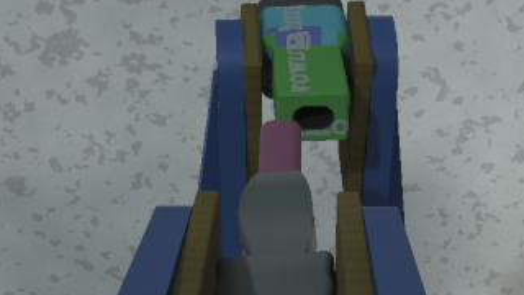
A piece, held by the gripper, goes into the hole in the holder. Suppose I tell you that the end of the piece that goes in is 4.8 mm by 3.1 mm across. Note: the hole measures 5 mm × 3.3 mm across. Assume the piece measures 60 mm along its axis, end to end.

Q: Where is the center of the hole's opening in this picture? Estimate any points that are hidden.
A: (313, 118)
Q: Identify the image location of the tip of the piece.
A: (280, 129)
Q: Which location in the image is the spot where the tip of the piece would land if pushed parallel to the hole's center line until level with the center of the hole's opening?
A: (274, 78)
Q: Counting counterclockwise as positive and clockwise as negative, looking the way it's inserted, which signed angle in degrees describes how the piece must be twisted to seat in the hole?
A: -6°
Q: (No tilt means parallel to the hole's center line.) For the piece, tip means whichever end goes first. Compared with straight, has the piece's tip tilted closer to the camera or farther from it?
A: Closer to the camera.
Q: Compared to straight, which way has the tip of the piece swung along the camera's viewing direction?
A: Toward the camera
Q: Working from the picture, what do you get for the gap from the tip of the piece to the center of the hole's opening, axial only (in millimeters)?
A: 11.7
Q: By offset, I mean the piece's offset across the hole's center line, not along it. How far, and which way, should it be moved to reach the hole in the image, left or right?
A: 4.1 mm right
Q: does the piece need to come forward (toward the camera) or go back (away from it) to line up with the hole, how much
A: back, 6.5 mm
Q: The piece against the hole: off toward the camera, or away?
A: toward the camera
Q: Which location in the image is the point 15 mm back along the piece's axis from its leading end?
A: (278, 212)
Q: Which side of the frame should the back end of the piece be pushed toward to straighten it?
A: Right
